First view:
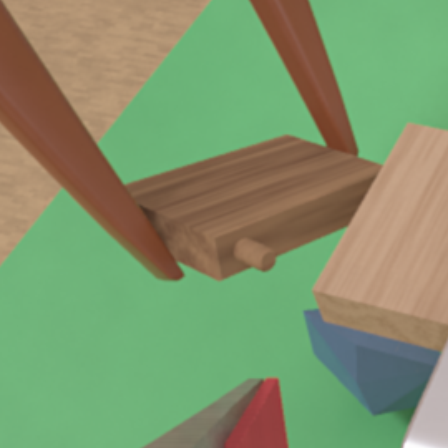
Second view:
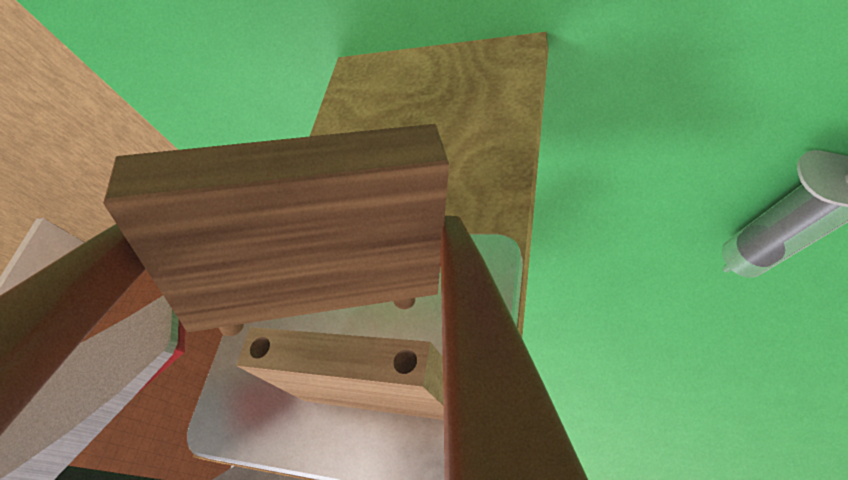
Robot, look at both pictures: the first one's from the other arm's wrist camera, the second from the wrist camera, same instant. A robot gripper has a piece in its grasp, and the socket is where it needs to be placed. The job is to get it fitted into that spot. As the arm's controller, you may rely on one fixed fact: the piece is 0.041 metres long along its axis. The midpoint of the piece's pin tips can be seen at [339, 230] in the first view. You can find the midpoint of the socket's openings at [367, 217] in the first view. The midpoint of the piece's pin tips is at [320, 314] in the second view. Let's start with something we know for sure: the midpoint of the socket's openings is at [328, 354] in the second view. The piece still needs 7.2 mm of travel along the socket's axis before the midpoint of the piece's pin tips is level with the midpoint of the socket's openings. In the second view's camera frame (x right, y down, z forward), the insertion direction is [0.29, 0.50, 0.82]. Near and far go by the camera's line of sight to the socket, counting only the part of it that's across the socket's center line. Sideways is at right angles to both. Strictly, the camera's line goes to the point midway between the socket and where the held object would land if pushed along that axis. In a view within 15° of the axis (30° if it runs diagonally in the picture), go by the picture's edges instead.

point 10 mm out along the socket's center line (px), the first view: [318, 206]
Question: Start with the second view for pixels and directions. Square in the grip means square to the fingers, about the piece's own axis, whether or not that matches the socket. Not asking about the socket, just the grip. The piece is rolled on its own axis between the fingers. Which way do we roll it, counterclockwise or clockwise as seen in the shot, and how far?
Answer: Clockwise, 13°
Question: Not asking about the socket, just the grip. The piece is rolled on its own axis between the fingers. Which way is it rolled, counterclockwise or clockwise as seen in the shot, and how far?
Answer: Counterclockwise, 13°
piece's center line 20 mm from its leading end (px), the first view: [270, 204]
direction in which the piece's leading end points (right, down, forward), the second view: [-0.03, 0.64, 0.77]
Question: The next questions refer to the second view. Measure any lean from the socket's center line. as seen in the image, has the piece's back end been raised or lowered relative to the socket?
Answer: it's been raised.
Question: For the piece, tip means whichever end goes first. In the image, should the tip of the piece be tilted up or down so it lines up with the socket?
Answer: up
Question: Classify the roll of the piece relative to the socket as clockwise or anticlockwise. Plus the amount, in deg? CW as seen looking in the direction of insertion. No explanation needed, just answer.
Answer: 23° anticlockwise
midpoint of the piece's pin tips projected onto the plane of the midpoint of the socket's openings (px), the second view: [336, 327]
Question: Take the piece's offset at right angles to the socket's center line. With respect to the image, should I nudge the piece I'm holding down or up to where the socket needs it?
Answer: down
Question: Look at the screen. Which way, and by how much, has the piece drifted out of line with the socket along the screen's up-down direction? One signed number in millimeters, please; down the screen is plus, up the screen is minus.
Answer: -5.2 mm
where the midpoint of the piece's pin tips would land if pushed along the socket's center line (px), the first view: [373, 238]
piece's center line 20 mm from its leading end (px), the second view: [305, 252]
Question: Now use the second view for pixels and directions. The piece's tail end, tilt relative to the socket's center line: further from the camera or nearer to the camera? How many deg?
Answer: 9° nearer
